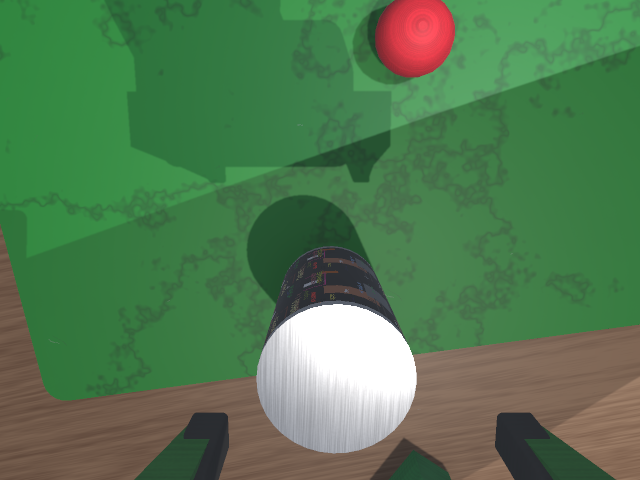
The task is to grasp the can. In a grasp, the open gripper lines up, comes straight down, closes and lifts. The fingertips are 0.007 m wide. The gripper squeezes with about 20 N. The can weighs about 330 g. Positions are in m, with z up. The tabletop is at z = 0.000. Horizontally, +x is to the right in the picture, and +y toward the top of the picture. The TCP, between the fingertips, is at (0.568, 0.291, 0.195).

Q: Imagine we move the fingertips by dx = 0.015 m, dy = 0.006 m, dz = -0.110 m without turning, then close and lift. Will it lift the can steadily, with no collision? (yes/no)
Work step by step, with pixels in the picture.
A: Open fingertips: (304, 285) and (442, 285)
Their height above the table: 0.085 m
Way in: a finger hits the can at (298, 313).
Answer: no

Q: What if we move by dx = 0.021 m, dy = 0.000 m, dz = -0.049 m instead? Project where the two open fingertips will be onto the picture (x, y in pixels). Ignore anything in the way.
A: (315, 349) and (503, 349)

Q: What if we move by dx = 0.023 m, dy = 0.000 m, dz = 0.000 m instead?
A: (320, 430) and (586, 430)

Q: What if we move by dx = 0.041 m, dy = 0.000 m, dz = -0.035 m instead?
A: (376, 366) and (580, 366)

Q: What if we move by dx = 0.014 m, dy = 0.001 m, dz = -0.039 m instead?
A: (295, 358) and (495, 358)

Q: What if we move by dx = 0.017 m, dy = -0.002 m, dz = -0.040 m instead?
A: (302, 366) and (500, 366)

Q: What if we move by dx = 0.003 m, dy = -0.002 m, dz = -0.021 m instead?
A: (252, 394) and (476, 394)
